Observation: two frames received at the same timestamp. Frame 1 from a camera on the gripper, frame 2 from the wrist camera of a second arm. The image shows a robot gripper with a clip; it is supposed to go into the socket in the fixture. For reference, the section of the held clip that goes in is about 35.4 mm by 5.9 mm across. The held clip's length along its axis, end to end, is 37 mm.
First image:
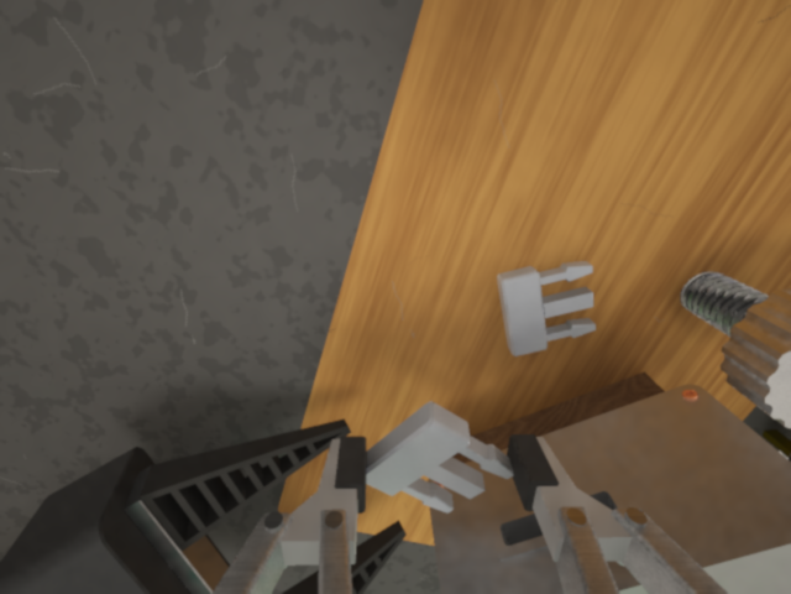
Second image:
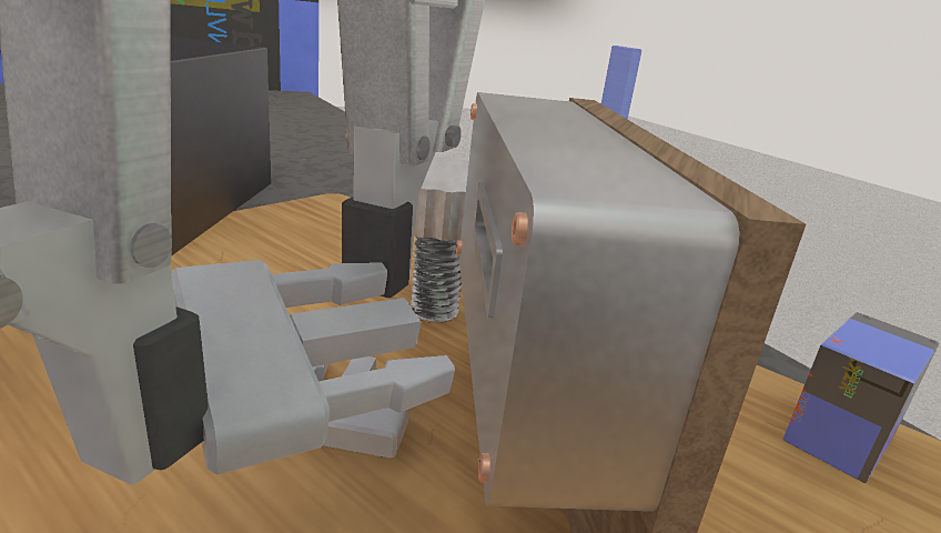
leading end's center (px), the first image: (477, 486)
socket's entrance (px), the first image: (556, 518)
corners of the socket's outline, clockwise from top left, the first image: (498, 524), (606, 490), (619, 511), (505, 547)
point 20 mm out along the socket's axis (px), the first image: (537, 479)
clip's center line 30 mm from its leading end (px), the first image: (408, 450)
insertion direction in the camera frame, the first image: [0.45, 0.82, 0.37]
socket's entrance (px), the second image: (482, 240)
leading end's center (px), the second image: (411, 322)
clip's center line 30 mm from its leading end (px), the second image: (235, 351)
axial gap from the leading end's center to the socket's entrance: 1.34 cm
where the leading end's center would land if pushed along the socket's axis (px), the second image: (485, 326)
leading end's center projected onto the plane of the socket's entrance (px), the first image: (490, 510)
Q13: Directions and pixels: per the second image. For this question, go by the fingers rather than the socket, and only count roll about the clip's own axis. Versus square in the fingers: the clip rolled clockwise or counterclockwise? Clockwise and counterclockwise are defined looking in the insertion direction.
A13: clockwise
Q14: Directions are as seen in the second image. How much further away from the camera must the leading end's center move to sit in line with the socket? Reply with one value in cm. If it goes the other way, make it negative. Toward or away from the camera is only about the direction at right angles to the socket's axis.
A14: 1.39
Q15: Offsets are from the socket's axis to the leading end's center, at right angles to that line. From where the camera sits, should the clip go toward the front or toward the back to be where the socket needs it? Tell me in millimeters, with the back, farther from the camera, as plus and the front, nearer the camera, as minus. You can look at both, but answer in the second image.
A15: +13.9 mm
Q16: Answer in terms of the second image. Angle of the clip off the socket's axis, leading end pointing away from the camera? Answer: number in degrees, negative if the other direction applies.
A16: 25.1
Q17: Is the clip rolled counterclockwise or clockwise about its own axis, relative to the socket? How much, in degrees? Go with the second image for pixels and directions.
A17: clockwise, 9.1 degrees
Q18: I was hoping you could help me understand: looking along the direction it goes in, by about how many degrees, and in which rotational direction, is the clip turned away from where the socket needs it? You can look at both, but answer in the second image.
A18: 9.1° clockwise
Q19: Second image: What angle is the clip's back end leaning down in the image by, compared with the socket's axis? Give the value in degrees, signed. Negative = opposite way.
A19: 10.0
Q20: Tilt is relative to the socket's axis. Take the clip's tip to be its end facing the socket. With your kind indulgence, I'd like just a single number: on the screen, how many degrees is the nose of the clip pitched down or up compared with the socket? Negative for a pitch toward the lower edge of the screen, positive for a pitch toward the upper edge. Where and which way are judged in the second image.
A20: +10.0°
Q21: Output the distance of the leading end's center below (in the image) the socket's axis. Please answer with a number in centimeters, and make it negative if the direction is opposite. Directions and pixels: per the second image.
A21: 1.66
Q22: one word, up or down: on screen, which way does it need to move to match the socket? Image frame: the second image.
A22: up
